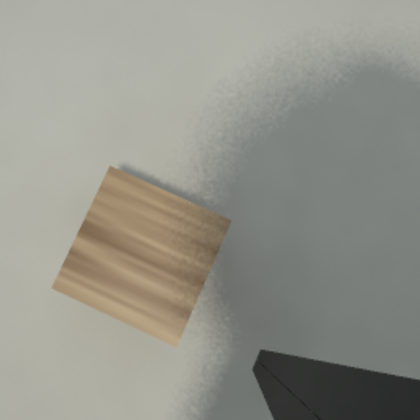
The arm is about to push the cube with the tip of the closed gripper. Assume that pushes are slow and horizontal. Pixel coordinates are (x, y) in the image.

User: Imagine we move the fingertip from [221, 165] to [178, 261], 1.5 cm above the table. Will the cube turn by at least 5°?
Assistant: Yes.

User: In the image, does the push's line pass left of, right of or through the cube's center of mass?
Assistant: Right of it

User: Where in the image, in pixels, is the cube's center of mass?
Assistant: [144, 256]

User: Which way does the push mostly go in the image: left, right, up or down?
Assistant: down
